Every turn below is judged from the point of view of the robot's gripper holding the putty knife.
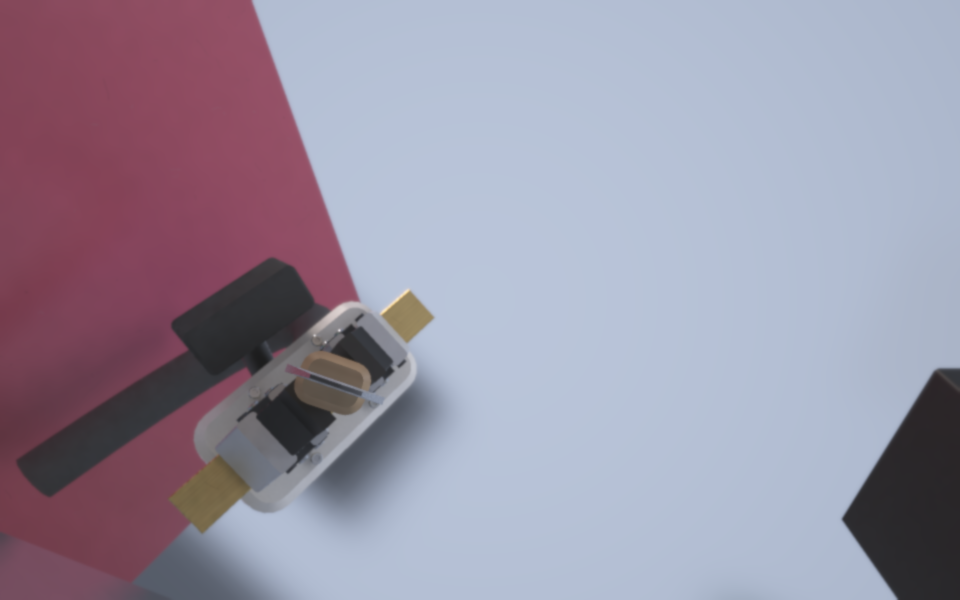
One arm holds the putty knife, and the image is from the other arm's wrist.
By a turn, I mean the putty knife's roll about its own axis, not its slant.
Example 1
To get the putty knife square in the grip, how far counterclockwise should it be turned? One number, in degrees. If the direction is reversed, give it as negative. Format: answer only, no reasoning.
27
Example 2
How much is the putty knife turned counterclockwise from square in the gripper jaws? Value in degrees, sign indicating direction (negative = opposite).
-27
